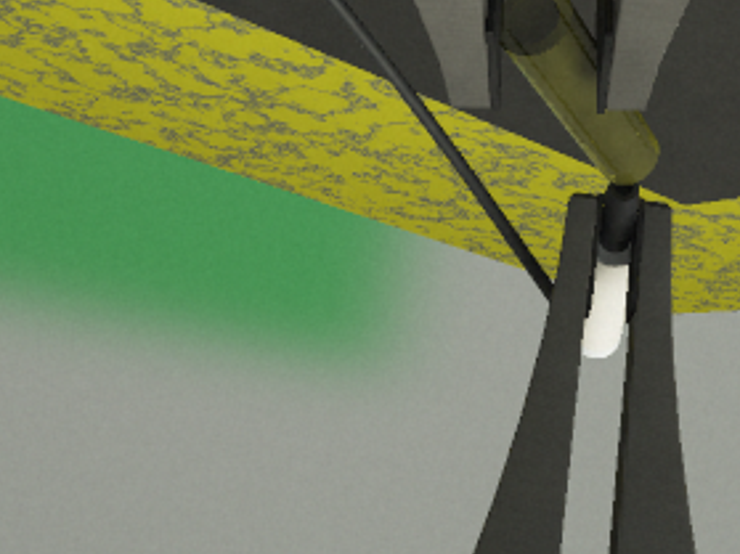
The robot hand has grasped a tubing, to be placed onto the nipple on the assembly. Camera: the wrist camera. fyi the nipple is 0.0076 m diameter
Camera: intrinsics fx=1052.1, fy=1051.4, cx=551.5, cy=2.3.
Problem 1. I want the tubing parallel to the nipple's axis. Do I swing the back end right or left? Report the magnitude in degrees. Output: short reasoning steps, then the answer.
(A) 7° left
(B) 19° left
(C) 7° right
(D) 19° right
Leading end at (627, 154)
50 mm back along its center line: (536, 23)
If it were straight, that would be at (653, 15)
The difference has a component of 113.7 px left
At about 6.9 px/mm, that's 113.7 / 6.9 = 16.5 mm
Its back end leans asin(16.5 / 50) = 19° that way, so its leading end points right
=> D
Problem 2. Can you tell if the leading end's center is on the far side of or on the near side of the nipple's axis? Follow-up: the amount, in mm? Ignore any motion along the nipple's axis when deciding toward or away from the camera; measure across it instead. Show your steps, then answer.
Leading end at (627, 154), nipple at (624, 186)
Gap along the axis ≈ 19.4 mm
Pushed straight on, it lands at (620, 193)
Its miss has a component of 6.9 px to the near side
Scale that way ≈ 4.69 px/mm
Offset = 6.9 / 4.69 = 1.5 mm
=> 1.5 mm to the near side
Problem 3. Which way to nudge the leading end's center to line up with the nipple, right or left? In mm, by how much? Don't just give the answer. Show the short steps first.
Leading end at (627, 154), nipple at (624, 186)
Gap along the axis ≈ 19.4 mm
Pushed straight on, it lands at (620, 193)
Its miss has a component of 2.3 px left
Scale that way ≈ 5.02 px/mm
Offset = 2.3 / 5.02 = 0.5 mm
=> 0.5 mm right
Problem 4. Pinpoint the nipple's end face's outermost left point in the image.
(609, 183)
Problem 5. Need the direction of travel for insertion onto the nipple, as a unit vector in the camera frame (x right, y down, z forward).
[-0.01, 0.52, 0.85]
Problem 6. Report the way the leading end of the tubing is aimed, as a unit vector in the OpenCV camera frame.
[0.32, 0.50, 0.80]
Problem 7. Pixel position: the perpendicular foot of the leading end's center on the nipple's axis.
(631, 147)
